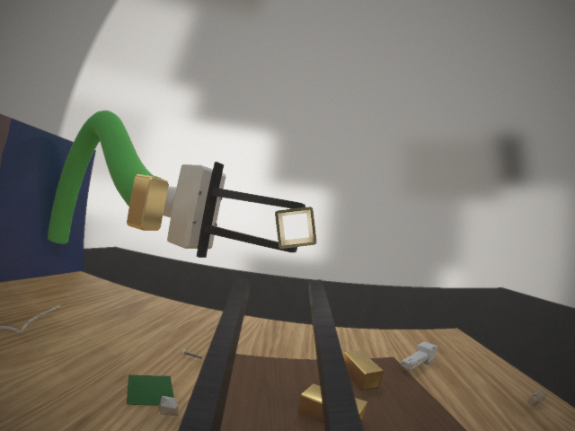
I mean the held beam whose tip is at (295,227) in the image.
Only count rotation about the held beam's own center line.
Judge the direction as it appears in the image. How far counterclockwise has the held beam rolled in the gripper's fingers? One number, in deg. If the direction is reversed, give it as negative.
17
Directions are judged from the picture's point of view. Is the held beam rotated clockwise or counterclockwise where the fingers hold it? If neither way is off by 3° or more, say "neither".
counterclockwise
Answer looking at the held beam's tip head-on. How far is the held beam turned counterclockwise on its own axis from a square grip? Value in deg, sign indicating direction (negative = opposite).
17
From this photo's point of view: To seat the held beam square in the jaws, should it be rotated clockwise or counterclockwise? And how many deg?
clockwise, 17°
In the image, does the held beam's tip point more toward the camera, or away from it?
toward
